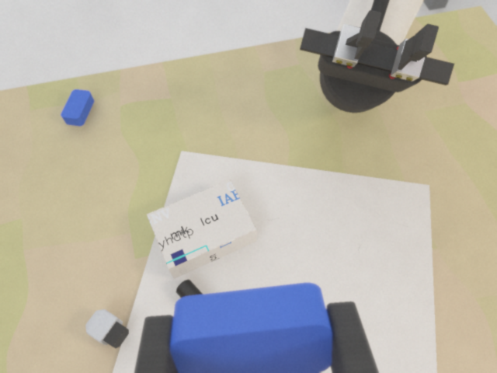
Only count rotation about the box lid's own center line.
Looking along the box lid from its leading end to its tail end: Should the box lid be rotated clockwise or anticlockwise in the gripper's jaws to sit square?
anticlockwise

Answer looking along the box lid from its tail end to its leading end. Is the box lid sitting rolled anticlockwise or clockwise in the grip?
anticlockwise

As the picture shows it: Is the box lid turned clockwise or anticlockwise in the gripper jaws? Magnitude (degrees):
anticlockwise, 4°
